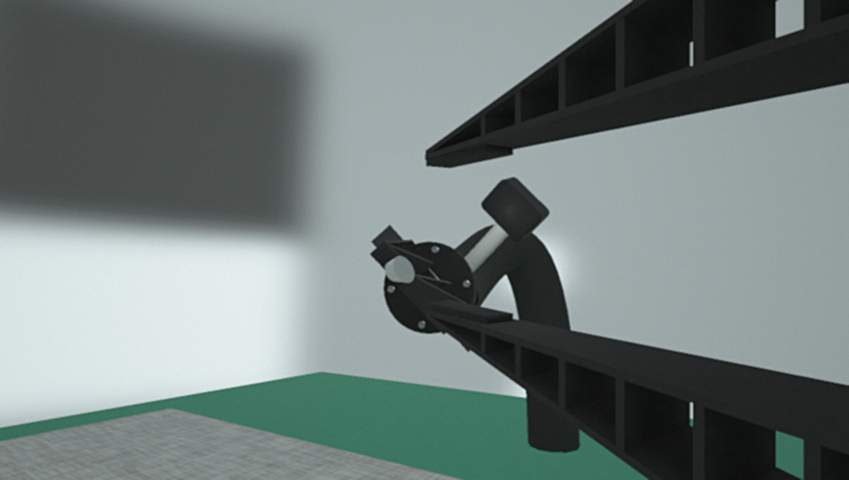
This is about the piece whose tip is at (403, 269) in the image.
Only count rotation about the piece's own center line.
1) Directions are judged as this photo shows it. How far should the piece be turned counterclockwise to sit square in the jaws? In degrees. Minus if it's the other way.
11
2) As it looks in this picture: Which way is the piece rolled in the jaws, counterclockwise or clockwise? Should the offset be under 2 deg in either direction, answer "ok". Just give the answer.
clockwise
